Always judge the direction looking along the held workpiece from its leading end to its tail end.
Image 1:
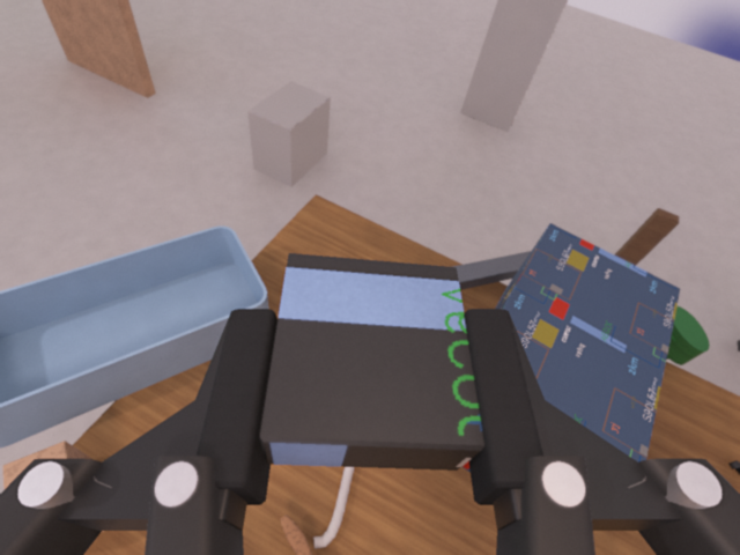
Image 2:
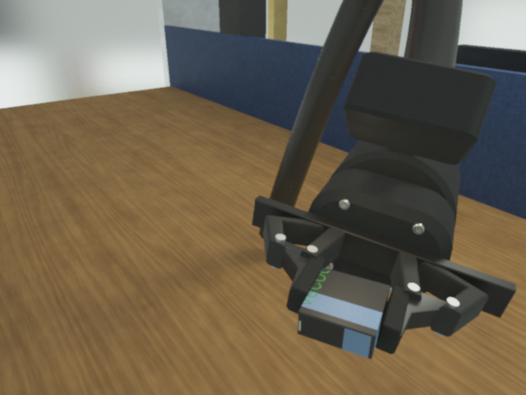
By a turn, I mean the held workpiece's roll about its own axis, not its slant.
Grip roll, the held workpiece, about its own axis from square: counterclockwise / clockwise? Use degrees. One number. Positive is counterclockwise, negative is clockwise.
+7.6

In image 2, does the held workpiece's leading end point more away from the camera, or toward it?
Toward

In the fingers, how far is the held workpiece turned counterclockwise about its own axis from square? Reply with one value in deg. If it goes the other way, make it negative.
+7.6
